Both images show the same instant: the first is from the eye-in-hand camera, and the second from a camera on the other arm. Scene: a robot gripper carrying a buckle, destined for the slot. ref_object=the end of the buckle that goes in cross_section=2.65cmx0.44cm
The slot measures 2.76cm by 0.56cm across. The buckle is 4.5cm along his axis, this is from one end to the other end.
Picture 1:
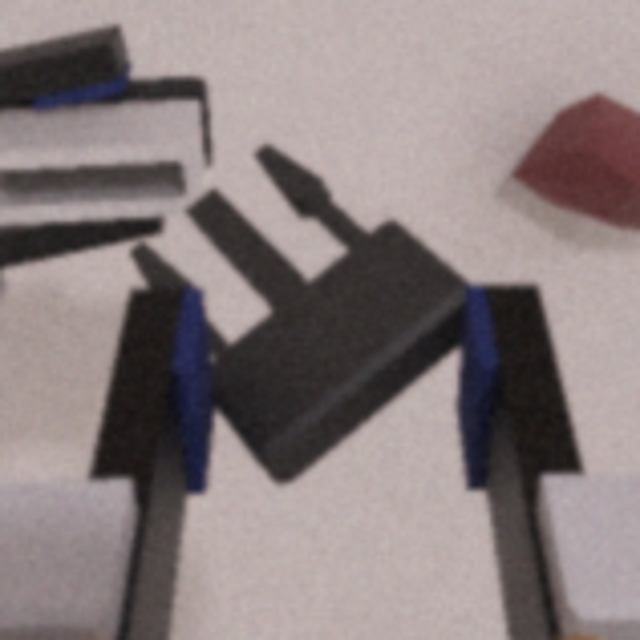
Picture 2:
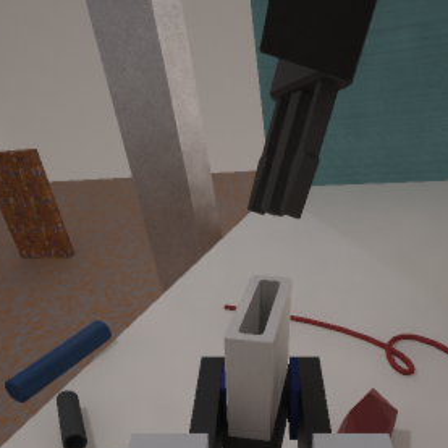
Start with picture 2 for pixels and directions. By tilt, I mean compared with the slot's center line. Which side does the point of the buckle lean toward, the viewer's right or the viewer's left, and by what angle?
The viewer's left, 16°

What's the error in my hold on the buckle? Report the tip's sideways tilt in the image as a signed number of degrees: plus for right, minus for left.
-16°

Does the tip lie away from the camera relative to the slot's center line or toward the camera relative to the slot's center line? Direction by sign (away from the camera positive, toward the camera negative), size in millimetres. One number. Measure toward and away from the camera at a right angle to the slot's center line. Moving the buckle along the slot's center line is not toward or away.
17

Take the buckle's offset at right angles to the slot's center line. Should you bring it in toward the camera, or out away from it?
In toward the camera
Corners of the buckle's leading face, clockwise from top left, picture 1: x=127, y=252, x=267, y=141, x=281, y=163, x=144, y=272
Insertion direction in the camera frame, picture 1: [-0.11, -0.42, 0.90]
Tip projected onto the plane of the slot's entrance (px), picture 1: x=204, y=174
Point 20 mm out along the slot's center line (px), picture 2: x=261, y=219

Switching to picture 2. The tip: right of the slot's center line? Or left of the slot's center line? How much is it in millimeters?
2 mm right

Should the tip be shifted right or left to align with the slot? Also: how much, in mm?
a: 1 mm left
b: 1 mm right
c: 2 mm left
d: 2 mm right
c

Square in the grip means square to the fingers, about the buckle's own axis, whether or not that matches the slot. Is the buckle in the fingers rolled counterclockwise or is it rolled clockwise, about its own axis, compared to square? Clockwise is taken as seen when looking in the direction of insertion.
Counterclockwise
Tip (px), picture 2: x=271, y=214
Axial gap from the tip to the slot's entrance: 16 mm
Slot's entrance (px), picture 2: x=261, y=304
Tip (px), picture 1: x=205, y=207
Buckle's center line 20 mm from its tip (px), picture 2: x=296, y=126

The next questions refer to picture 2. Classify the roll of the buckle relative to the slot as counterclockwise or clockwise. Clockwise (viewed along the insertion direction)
Counterclockwise
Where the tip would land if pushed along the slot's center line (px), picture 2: x=270, y=275

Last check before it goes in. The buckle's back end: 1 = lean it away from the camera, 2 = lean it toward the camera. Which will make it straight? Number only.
2
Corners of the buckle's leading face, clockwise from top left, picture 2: x=246, y=209, x=283, y=213, x=300, y=219, x=261, y=214
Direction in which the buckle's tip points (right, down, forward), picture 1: [-0.50, -0.54, 0.68]
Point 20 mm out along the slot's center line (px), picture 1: x=77, y=227
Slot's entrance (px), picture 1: x=89, y=184

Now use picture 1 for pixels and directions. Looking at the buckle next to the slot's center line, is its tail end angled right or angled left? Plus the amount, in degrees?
26° right

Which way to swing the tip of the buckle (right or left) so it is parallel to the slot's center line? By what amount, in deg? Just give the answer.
26° right

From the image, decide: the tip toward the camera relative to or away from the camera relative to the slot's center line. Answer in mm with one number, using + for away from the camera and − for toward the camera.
-4

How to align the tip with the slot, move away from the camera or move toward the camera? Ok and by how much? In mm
4 mm away

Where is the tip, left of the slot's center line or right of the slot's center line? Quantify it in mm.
16 mm right

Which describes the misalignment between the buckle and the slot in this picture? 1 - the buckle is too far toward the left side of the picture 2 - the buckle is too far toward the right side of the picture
2

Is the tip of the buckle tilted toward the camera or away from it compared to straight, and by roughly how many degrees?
Toward the camera, 8°

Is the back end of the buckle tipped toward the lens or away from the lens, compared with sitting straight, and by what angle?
Away from the lens, 8°
